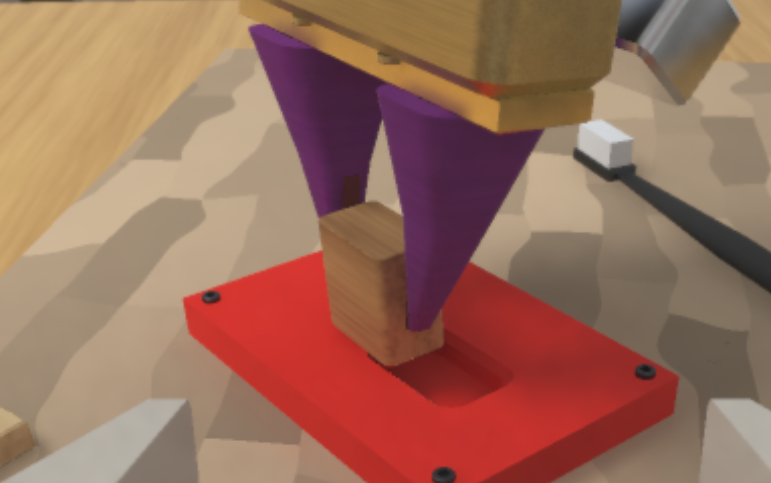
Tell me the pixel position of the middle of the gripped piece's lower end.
(386, 333)
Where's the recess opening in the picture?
(438, 363)
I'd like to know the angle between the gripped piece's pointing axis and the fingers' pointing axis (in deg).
9
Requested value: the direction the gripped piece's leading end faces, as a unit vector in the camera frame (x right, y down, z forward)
[0.05, 0.80, 0.60]
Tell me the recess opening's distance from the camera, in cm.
24.0 cm
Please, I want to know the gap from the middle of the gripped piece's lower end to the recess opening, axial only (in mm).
2.8
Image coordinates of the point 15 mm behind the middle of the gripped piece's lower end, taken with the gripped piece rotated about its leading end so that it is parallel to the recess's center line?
(383, 277)
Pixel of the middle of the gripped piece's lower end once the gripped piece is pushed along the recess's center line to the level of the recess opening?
(387, 343)
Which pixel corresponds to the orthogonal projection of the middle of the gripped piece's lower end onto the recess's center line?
(438, 353)
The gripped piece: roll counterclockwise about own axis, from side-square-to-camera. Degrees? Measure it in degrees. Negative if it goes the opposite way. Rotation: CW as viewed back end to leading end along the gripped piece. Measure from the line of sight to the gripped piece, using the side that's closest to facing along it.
29
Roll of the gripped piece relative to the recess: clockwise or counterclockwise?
Clockwise
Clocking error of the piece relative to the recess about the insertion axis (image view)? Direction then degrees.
CW 4 deg
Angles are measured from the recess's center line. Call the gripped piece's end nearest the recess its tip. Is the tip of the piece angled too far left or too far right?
Too far right
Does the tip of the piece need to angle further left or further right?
Further left
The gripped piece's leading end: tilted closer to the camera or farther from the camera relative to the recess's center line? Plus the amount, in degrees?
0°
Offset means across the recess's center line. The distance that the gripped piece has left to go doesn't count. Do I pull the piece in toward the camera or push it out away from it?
Pull it in toward the camera, 9.9 mm.
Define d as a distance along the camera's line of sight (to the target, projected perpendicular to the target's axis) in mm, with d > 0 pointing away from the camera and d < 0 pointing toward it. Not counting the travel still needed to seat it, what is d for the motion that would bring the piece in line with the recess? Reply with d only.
-9.9
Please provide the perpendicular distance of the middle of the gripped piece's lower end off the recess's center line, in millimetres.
15.7
